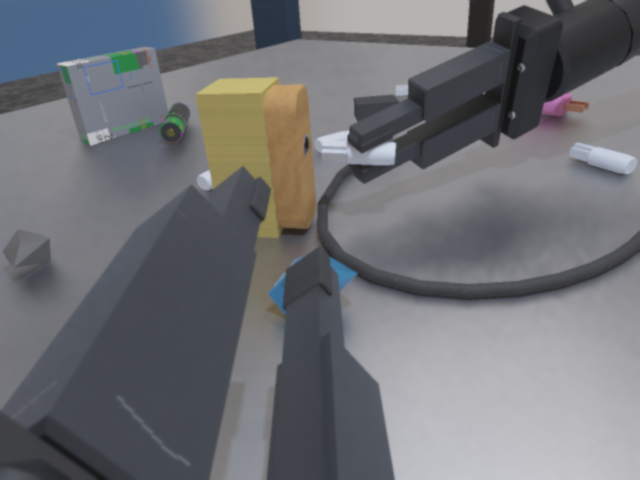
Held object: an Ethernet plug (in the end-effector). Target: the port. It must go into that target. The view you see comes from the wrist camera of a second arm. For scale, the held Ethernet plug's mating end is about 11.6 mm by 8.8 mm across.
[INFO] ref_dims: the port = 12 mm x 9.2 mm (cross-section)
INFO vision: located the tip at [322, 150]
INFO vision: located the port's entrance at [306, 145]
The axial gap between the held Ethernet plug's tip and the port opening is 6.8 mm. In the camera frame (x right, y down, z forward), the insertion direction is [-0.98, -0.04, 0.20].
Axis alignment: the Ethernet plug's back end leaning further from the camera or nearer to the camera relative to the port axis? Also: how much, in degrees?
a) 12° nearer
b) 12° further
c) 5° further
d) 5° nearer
c

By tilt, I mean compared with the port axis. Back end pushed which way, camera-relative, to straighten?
Toward the camera.

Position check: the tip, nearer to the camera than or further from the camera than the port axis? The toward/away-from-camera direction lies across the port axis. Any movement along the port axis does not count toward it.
Further

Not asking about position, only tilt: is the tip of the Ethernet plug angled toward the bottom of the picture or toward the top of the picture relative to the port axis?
Up

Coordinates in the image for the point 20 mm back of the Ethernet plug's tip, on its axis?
[356, 152]

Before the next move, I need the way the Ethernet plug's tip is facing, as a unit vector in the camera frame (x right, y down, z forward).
[-0.99, -0.06, 0.11]

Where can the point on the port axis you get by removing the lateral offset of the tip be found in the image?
[318, 145]

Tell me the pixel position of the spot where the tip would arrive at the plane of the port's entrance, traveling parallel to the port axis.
[311, 150]

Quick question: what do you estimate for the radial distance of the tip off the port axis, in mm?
13 mm
